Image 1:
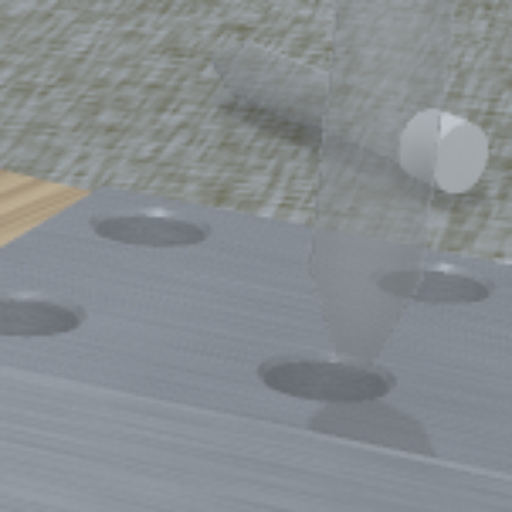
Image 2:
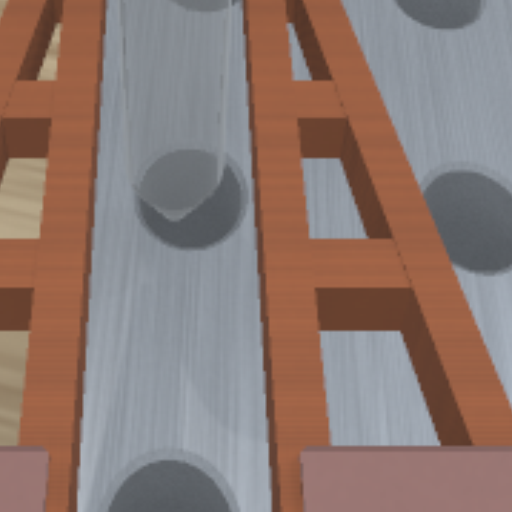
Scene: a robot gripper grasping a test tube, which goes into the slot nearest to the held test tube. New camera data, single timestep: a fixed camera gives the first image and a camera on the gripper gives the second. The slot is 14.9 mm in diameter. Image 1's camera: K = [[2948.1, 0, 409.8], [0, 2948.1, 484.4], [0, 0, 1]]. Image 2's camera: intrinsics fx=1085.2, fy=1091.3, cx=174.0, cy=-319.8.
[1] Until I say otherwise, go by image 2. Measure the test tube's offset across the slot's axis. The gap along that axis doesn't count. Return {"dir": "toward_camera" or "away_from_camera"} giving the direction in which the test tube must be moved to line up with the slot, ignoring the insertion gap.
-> {"dir": "away_from_camera"}

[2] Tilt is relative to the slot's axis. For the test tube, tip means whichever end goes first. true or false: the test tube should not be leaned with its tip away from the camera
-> true

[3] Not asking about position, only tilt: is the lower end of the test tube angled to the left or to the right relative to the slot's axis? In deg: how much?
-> right, 1°
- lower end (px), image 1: (354, 368)
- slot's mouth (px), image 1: (326, 376)
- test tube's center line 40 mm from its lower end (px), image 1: (391, 39)
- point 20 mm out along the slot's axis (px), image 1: (340, 215)
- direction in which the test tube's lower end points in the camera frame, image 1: [-0.11, 0.91, 0.41]
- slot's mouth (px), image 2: (190, 193)
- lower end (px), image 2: (174, 209)
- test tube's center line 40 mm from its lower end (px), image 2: (174, 27)
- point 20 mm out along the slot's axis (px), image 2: (195, 107)
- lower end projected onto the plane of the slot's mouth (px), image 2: (174, 219)
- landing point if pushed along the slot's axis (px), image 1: (352, 388)
